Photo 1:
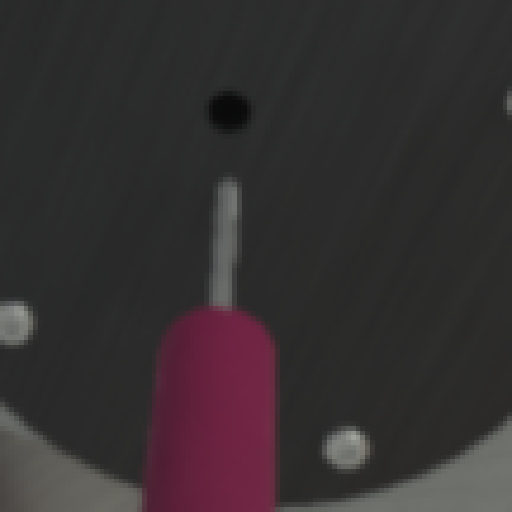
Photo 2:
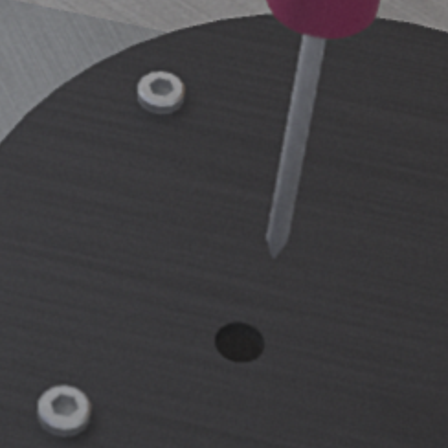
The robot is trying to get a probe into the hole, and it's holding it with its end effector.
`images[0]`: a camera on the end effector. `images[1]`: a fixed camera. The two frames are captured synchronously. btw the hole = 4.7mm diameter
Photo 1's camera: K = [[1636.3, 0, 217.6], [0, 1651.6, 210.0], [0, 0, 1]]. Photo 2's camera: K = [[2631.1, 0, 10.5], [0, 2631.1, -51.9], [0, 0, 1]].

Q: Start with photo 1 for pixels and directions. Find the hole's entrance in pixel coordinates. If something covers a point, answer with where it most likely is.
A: (228, 112)

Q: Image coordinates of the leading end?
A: (228, 178)

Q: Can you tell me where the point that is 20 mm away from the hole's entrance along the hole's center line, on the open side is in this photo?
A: (225, 193)

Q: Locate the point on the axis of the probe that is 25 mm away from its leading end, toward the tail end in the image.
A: (220, 304)

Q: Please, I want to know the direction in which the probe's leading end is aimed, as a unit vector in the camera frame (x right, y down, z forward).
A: [0.03, -0.44, 0.90]

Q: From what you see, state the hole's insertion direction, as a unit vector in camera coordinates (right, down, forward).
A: [0.02, -0.43, 0.90]

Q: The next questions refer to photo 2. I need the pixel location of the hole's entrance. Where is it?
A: (239, 342)

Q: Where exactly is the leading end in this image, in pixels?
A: (273, 257)

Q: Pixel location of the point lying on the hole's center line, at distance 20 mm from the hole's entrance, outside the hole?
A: (260, 202)

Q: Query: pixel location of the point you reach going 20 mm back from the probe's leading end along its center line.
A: (301, 109)

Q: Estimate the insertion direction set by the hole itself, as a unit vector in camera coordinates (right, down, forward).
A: [-0.03, 0.72, 0.70]

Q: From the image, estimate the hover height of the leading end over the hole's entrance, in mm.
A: 11.9 mm

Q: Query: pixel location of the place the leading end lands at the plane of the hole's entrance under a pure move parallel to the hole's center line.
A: (261, 338)

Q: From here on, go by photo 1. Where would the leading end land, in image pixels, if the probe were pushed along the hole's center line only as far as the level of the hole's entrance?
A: (230, 130)

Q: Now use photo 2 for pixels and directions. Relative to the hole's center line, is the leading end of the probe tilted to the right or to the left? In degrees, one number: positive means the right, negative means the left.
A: -1

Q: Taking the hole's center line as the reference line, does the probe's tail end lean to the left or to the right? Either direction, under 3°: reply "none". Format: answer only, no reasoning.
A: none

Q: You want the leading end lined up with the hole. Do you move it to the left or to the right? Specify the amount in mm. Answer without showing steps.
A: left, 1.9 mm

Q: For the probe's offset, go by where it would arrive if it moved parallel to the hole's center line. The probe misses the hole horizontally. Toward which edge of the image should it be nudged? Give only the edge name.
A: left

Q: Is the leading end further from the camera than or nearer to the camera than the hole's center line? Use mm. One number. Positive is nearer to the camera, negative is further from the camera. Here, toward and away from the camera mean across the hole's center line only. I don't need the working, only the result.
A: -0.8

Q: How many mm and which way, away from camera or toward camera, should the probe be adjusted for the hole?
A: 0.8 mm toward the camera.
